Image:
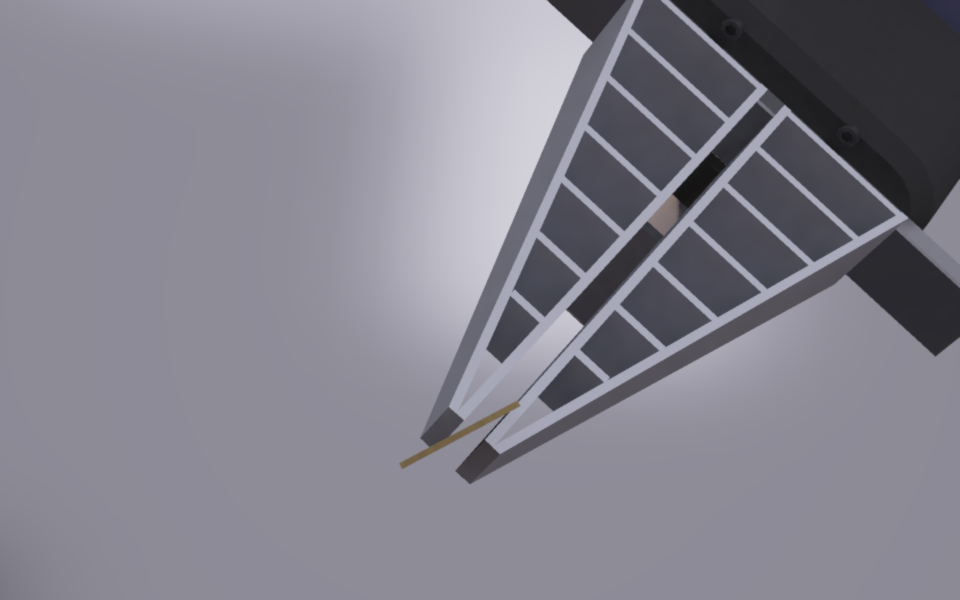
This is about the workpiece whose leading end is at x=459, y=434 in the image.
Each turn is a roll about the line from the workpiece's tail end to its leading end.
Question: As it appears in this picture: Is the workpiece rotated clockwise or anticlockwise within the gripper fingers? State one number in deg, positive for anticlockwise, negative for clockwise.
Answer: -19
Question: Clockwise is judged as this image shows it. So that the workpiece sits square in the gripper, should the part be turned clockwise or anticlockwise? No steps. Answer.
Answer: anticlockwise
